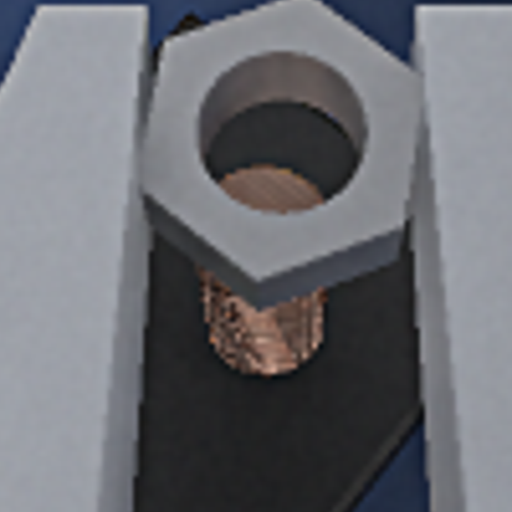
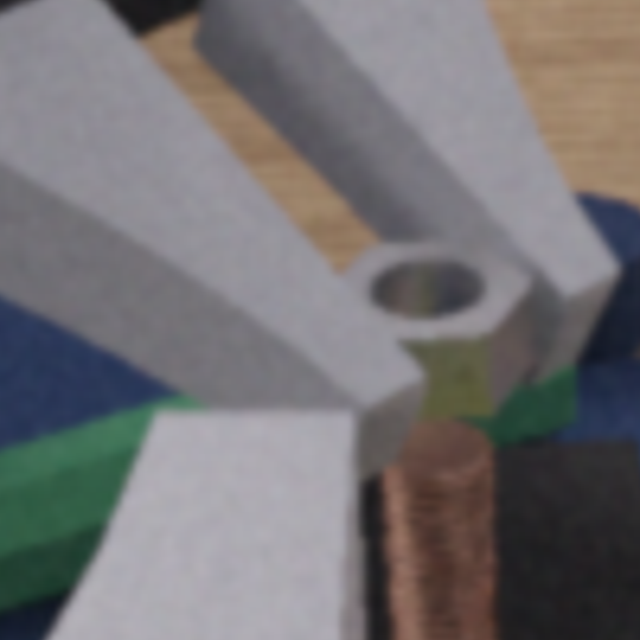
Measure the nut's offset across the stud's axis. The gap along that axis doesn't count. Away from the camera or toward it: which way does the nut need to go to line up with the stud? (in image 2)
away
